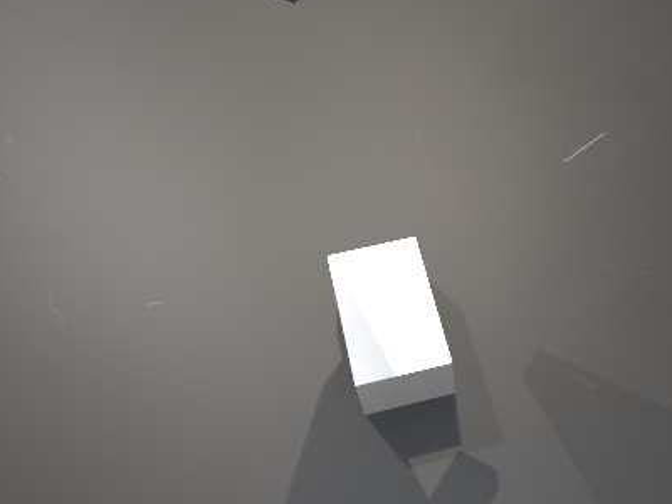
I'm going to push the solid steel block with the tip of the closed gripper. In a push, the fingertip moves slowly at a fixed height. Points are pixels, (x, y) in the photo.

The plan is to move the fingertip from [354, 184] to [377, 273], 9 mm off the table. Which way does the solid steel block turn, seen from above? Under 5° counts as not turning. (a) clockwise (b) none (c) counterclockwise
b
